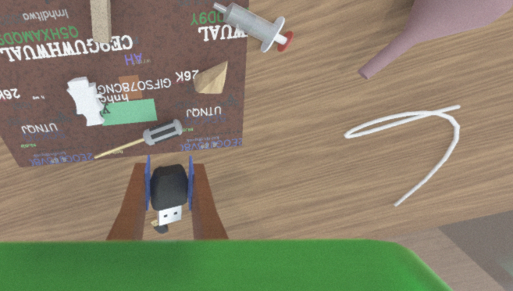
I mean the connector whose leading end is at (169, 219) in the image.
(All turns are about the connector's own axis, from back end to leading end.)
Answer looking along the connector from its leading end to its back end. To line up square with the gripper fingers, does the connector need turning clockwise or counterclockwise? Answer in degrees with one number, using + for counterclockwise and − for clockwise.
19

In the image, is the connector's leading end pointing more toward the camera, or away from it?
Away

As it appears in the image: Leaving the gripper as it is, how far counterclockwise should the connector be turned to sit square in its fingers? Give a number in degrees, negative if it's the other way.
-19

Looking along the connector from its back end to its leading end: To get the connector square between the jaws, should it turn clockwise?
Yes
